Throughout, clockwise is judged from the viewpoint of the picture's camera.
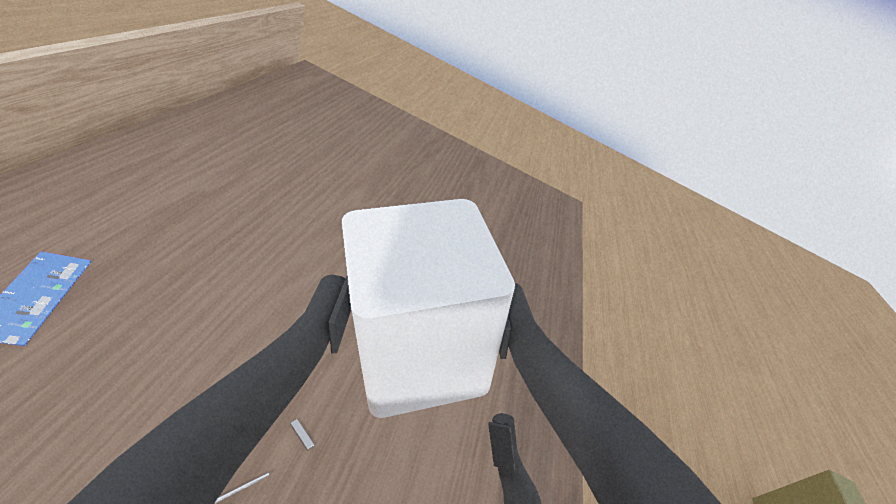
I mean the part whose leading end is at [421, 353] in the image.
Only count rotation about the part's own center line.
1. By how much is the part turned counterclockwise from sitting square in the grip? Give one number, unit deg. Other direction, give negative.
14
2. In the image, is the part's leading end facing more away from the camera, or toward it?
away
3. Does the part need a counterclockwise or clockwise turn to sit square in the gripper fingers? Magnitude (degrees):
clockwise, 14 degrees
